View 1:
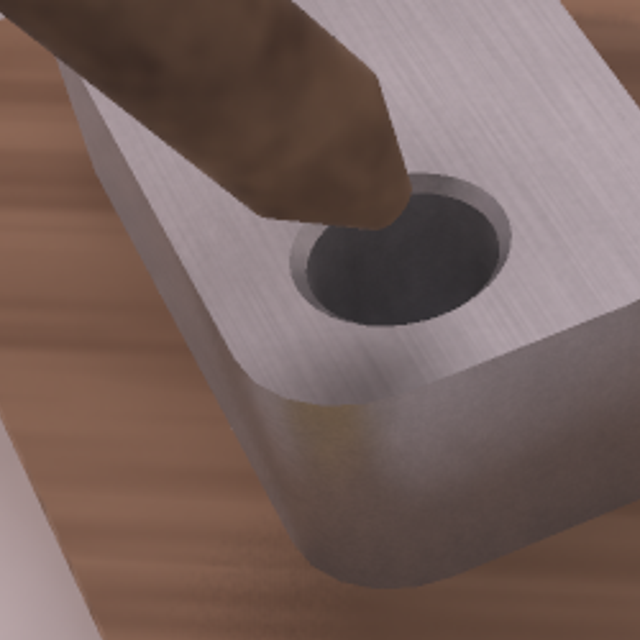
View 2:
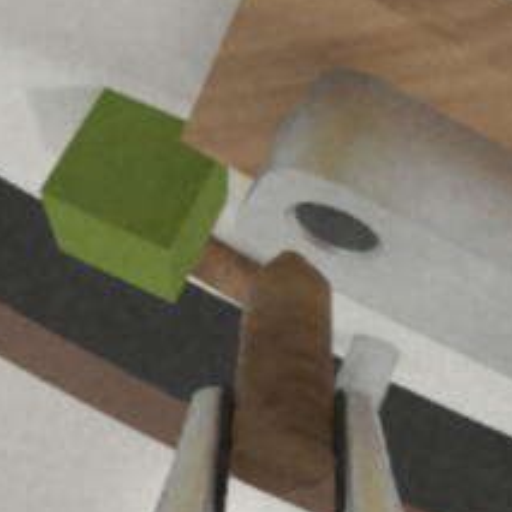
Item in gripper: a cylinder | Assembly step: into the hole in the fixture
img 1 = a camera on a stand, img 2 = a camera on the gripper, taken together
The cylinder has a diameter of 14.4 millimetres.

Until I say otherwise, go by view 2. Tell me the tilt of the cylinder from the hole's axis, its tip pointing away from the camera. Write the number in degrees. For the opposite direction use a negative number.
+29
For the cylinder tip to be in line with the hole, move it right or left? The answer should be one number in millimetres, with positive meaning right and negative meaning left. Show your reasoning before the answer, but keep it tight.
Tip at (289, 260), hole at (333, 232)
Gap along the axis ≈ 9.2 mm
Pushed straight in, it lands at (310, 216)
Its miss has a component of 27.7 px left
Scale that way ≈ 5.68 px/mm
Offset = 27.7 / 5.68 = 4.9 mm
Answer: +4.9
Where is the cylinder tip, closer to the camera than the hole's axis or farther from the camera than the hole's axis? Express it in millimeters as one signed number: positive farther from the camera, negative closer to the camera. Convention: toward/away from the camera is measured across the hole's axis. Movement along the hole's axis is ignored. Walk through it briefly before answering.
View 2: tip at (289, 260), hole at (333, 232)
View 1: tip at (388, 204), hole at (400, 247)
Let g be the gap along the axis, d the offset away from view 2's camera, and s the offset to the right in view 2
s ≈ -4.9 mm
In view 2 it looks 7.5 mm out along the axis: 0.91 g + 0.42 d + 0.01 s = 7.5
In view 1 it looks -0.1 mm across the axis (right is positive): 0.93 d - 0.36 s = -0.1
Solving: g = 9.2 mm, d = -2.0 mm
Answer: -2.0
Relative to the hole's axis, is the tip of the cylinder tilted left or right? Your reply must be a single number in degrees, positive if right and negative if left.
-15
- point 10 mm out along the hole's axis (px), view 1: (377, 154)
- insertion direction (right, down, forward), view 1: [0.08, 0.61, 0.79]
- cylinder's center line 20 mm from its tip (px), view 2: (286, 343)
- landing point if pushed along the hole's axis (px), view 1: (409, 289)
